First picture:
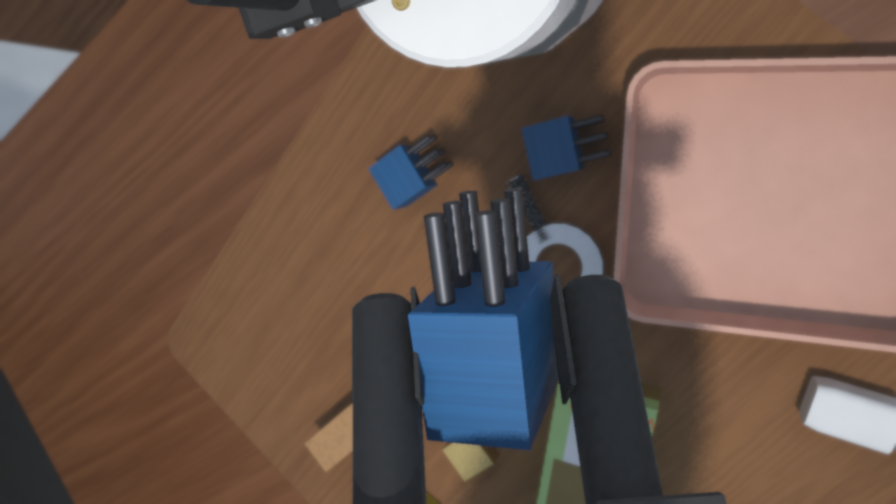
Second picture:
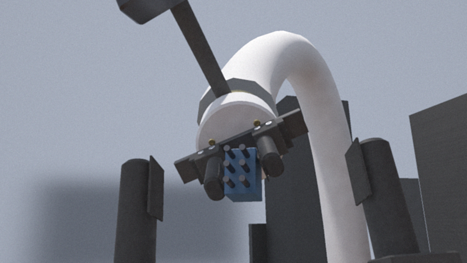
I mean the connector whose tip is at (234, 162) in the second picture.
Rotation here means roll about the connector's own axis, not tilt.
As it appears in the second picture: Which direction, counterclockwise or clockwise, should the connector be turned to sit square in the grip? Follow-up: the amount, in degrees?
20° counterclockwise
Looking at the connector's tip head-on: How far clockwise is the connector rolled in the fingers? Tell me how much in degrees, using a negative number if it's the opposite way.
20
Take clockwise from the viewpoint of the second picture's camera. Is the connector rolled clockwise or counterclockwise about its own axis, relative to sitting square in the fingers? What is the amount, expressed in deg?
20° clockwise
